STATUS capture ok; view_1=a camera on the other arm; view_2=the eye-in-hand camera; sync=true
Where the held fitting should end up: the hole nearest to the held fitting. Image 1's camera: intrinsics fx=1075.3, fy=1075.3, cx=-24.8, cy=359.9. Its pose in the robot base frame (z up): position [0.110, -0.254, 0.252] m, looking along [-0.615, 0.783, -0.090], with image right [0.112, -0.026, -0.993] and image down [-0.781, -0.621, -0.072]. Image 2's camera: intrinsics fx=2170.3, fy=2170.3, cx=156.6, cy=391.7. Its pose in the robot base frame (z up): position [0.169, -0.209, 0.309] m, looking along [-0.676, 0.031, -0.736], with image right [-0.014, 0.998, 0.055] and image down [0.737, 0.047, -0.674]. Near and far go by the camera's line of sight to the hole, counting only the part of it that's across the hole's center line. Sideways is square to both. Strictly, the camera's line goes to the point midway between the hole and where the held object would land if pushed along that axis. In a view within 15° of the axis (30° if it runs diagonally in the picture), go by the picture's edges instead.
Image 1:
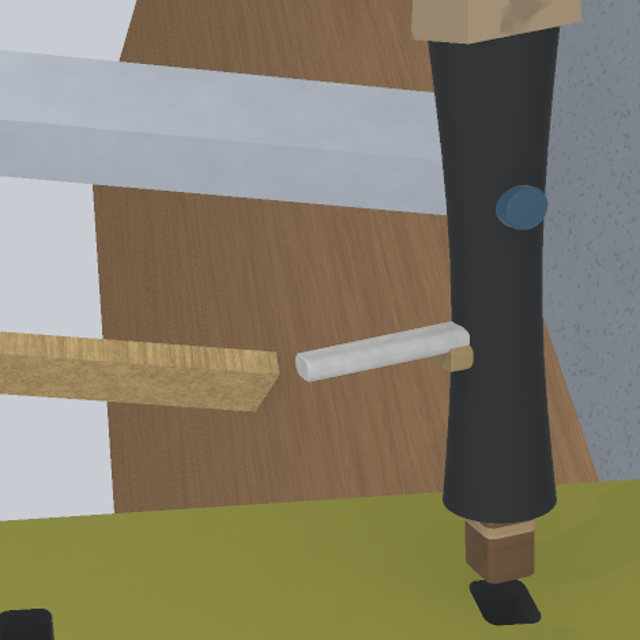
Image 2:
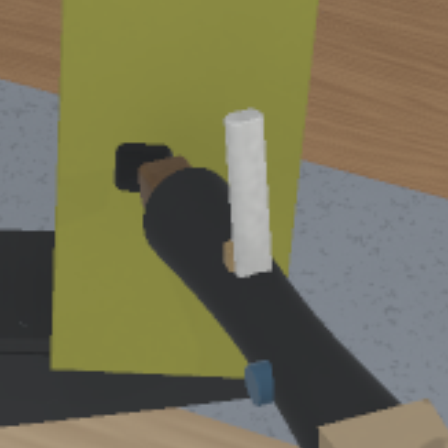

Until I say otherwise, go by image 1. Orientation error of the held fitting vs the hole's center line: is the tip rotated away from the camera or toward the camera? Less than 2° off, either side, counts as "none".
toward
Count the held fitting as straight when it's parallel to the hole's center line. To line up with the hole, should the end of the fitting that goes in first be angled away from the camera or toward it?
away
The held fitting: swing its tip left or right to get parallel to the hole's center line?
left
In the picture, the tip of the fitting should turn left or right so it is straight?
left
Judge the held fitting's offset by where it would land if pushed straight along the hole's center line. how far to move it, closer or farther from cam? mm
closer, 1.0 mm
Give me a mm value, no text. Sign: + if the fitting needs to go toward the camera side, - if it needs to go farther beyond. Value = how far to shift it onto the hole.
1.0
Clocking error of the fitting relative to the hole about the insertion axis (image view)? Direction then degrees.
CCW 7 deg
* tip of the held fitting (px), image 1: [499, 567]
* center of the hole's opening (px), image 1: [504, 601]
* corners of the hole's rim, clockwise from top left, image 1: [465, 581], [521, 577], [545, 622], [487, 626]
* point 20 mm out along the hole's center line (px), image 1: [585, 386]
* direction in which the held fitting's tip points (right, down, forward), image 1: [0.17, 0.93, 0.34]
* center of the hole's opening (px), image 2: [143, 168]
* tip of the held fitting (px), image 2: [162, 181]
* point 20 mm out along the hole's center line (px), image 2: [140, 334]
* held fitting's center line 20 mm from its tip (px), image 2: [265, 317]
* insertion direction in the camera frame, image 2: [0.00, -0.61, 0.80]
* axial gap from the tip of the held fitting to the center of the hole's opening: 2.0 mm
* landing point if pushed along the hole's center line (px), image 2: [162, 165]
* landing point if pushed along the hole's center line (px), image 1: [492, 586]
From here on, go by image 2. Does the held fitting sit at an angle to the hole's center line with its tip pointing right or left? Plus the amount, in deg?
19° left
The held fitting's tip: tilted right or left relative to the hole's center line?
left
